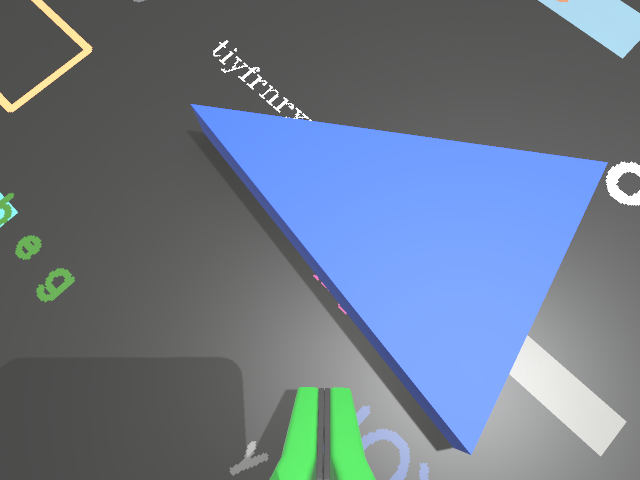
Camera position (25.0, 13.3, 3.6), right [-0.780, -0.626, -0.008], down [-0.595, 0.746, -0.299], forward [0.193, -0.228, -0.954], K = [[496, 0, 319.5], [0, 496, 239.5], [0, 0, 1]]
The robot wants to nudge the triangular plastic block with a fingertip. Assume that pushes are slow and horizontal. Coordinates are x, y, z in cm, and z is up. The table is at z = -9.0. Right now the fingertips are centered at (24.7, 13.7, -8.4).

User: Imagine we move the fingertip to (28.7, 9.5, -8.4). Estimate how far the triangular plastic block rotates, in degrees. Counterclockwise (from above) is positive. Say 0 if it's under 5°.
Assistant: -21

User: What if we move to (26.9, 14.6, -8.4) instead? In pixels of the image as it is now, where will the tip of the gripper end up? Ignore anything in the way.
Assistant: (225, 388)

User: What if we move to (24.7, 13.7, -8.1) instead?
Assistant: (323, 419)

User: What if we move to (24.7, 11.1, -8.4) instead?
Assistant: (393, 326)

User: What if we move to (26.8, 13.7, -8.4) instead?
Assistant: (253, 359)
